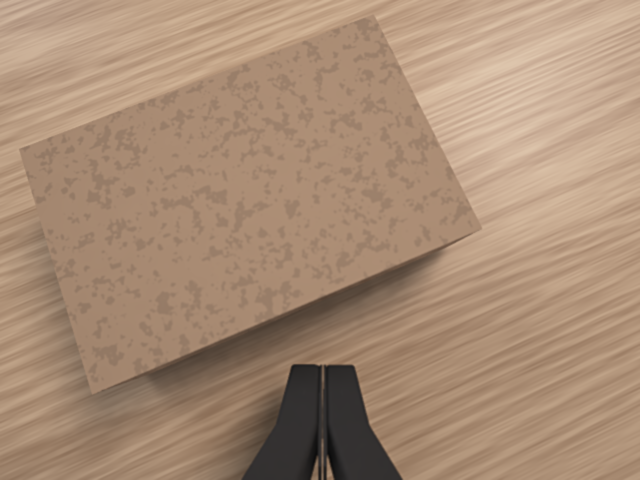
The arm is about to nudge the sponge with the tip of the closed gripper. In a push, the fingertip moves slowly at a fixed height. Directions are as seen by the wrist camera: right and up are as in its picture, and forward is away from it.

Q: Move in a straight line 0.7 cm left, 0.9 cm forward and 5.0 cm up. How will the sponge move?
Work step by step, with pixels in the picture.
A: The push goes from (322, 379) to (300, 206).
In the picture, it goes mostly up.
The center of mass is at (254, 203).
The push's line passes right of the center of mass.
Pushing up, right of the center of mass, turns it counterclockwise.
Answer: It slides, and turns counterclockwise by about 10° (seen from above).
